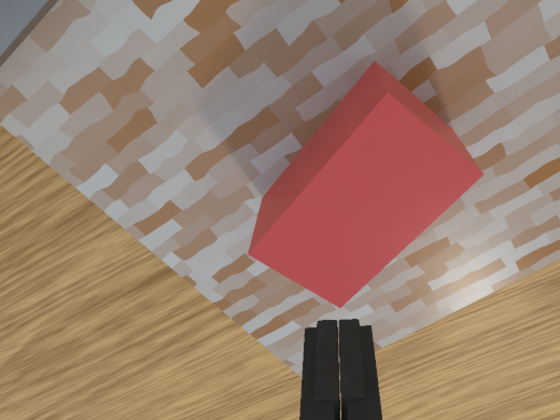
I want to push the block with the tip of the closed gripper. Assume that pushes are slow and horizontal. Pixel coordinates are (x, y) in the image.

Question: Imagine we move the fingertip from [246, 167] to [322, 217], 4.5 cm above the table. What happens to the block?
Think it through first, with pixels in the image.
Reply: In the image, it goes mostly right.
The center of mass is at [357, 187]. Projected to the push's height, it's at [358, 201].
The push's line passes below the center of mass.
Pushing right, below the center of mass, turns it counterclockwise.
Answer: It slides, and turns counterclockwise by about 25° (seen from above).
